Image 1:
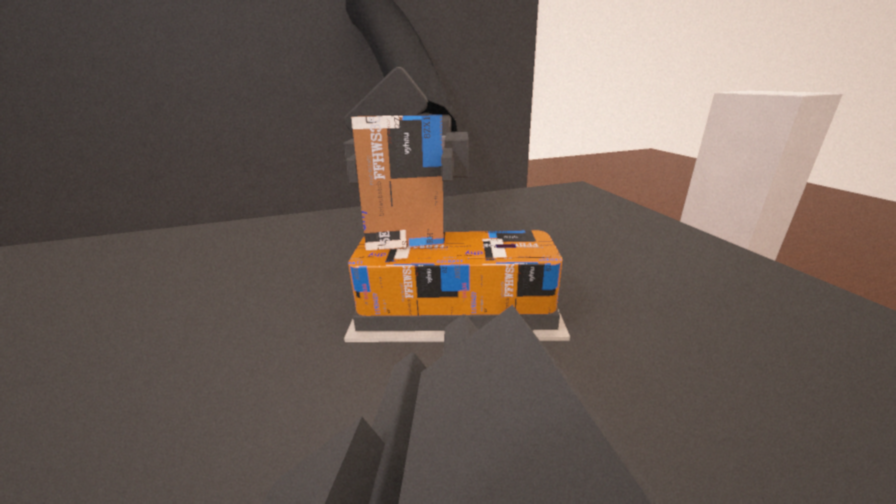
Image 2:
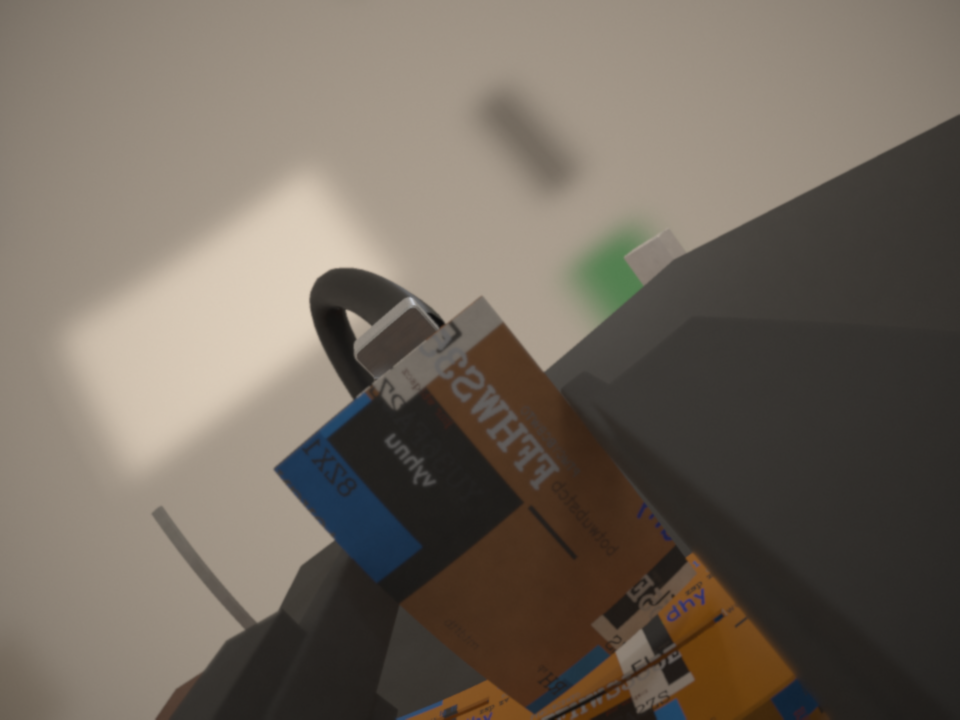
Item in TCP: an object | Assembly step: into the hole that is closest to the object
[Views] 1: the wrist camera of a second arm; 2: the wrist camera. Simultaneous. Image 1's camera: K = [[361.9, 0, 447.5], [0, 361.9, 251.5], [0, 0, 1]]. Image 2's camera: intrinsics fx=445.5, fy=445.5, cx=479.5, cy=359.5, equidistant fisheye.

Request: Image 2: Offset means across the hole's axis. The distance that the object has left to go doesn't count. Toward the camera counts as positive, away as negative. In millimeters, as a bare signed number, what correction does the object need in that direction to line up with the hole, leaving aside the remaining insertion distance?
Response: 6
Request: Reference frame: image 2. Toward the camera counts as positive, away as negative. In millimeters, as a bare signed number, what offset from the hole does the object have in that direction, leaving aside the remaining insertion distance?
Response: -6
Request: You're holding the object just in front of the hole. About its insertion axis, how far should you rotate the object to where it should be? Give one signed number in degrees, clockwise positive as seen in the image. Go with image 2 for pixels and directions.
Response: +13.1°
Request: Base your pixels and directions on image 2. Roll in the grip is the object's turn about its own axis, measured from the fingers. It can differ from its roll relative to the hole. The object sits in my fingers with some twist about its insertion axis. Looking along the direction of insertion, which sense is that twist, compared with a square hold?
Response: Counterclockwise
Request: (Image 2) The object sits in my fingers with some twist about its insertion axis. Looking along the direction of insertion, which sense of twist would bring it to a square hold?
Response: Clockwise
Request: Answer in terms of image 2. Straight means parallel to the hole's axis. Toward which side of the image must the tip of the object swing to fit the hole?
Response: Left
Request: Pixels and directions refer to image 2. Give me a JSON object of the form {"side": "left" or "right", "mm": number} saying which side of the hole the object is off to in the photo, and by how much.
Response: {"side": "right", "mm": 4}
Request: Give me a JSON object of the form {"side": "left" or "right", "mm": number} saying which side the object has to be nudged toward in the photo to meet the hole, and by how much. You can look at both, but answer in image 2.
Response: {"side": "left", "mm": 4}
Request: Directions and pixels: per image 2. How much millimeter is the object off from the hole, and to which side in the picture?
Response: 4 mm to the right
